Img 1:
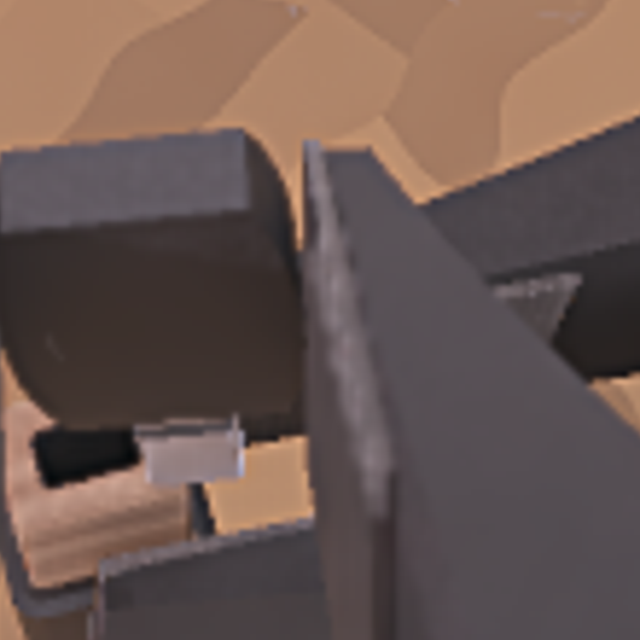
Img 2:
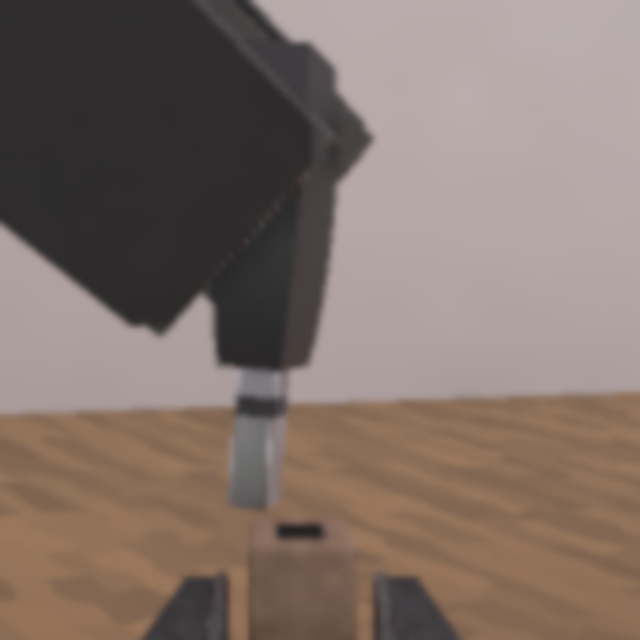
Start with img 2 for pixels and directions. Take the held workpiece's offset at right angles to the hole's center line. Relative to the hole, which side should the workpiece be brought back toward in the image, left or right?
Right
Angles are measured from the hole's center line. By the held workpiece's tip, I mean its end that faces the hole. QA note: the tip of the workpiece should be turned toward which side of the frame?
Right
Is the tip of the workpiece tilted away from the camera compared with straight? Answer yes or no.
no
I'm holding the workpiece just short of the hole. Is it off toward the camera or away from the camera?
It's off toward the camera.
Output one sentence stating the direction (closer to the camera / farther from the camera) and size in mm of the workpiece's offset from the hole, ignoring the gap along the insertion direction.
The workpiece is 5.7 mm closer to the camera.
